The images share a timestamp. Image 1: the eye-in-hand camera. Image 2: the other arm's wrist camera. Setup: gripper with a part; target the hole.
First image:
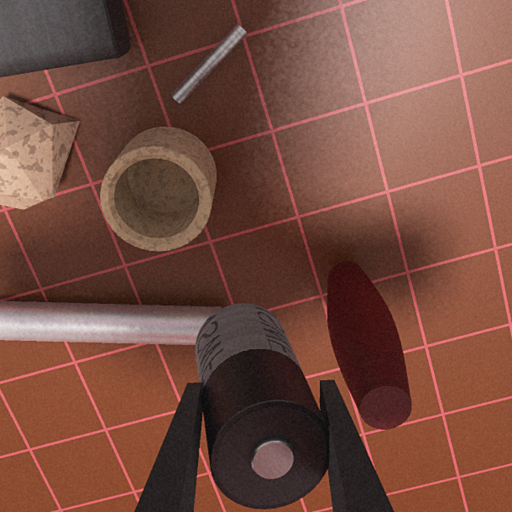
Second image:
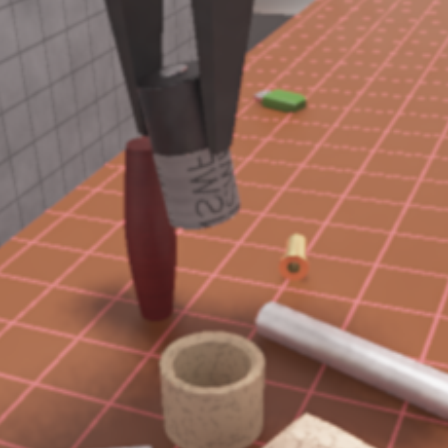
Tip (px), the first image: (240, 345)
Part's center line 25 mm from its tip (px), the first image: (254, 392)
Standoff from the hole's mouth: 34.9 mm
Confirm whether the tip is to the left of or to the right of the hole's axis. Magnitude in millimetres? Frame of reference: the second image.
0.5 mm left
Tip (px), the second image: (205, 213)
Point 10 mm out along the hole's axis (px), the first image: (151, 211)
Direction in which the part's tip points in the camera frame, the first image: [-0.16, -0.23, 0.96]
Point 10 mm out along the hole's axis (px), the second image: (210, 336)
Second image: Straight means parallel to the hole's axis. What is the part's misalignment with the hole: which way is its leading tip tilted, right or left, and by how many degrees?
Right, 10 degrees
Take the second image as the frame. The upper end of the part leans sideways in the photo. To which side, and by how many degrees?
Left, 10°
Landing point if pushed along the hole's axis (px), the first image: (242, 288)
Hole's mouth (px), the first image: (156, 200)
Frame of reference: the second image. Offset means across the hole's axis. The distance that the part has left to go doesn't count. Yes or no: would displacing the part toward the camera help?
Yes
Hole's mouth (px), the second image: (211, 360)
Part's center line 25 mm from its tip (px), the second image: (190, 147)
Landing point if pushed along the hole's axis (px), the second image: (208, 296)
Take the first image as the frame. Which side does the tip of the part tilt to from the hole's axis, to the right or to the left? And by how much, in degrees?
7 degrees left
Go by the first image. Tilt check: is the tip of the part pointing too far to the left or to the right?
left
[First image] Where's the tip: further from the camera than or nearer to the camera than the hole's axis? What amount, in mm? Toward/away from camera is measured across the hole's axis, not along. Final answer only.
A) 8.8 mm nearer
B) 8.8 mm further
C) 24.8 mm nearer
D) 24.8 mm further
D
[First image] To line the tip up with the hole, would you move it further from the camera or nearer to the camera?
Nearer
